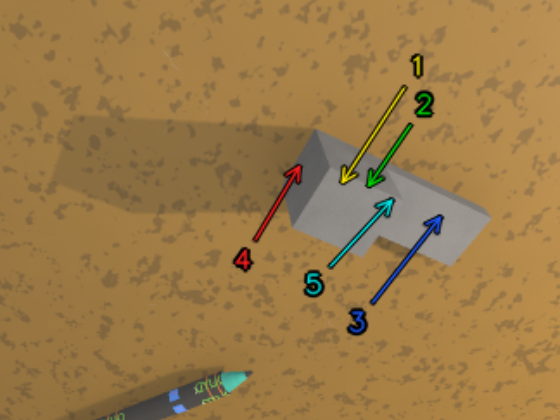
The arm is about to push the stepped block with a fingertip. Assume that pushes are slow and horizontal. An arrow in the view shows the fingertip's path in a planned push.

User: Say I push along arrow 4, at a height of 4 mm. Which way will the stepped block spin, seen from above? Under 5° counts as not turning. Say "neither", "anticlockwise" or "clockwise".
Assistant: clockwise
